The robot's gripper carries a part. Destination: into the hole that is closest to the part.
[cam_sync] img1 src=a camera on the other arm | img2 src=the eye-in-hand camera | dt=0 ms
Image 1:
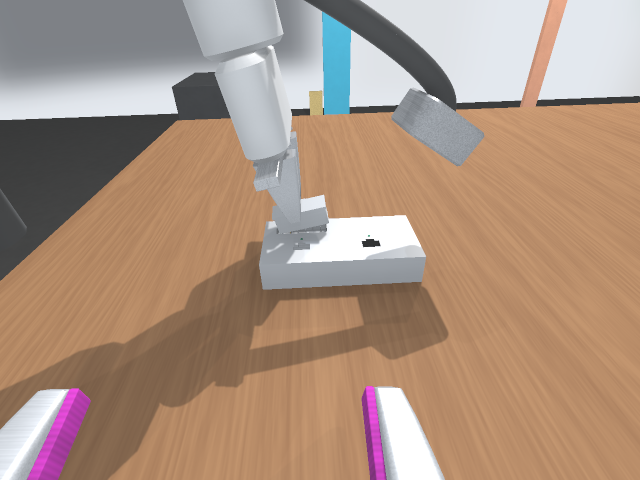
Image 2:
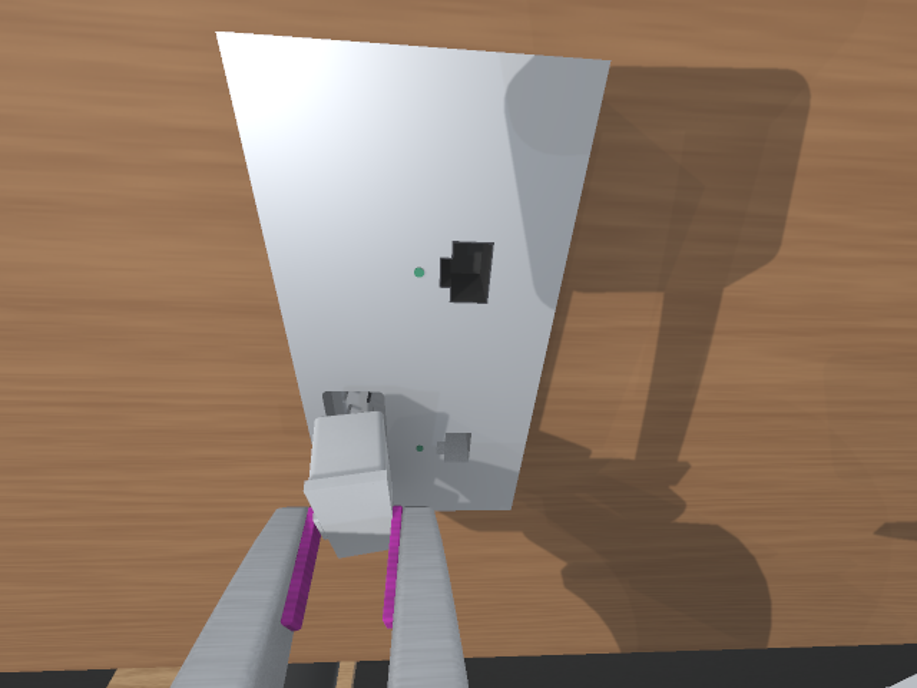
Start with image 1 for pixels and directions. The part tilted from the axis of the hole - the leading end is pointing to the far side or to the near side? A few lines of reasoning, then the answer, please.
Leading end at (303, 223)
10 mm back along its center line: (300, 213)
If it were straight, that would be at (303, 211)
The difference has a component of 0.9 px to the near side
At about 0.64 px/mm, that's 0.9 / 0.64 = 1.4 mm
Its back end leans asin(1.4 / 10) = 8° that way, so its leading end points to the far side
Answer: Far side
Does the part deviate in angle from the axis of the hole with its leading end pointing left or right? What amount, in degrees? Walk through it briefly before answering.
Leading end at (303, 223)
10 mm back along its center line: (300, 213)
If it were straight, that would be at (303, 211)
The difference has a component of 2.7 px left
At about 1.32 px/mm, that's 2.7 / 1.32 = 2.0 mm
Its back end leans asin(2.0 / 10) = 12° that way, so its leading end points right
Answer: Right, 12°
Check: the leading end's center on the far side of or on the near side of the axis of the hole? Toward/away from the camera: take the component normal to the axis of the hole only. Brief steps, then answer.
Image 1: leading end at (303, 223), hole at (301, 227)
Image 2: leading end at (359, 457), hole at (360, 447)
Let g be the gap along the axis, d the offset away from image 1's camera, and s the offset to the right in image 1
s ≈ 2.0 mm
In image 1 it looks 3.7 mm out along the axis: 0.85 g + 0.53 d = 3.7
In image 2 it looks 0.3 mm across the axis (right is positive): -0.96 d - 0.27 s = 0.3
Solving: g = 4.9 mm, d = -0.9 mm
Answer: Near side
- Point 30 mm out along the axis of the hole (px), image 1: (299, 193)
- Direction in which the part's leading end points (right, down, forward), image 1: [0.22, 0.71, 0.66]
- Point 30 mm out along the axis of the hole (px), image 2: (333, 563)
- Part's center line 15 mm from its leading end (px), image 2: (358, 517)
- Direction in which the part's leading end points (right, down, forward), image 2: [-0.18, -0.70, 0.69]
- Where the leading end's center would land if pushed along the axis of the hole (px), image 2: (362, 442)
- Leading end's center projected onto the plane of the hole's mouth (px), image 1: (304, 228)
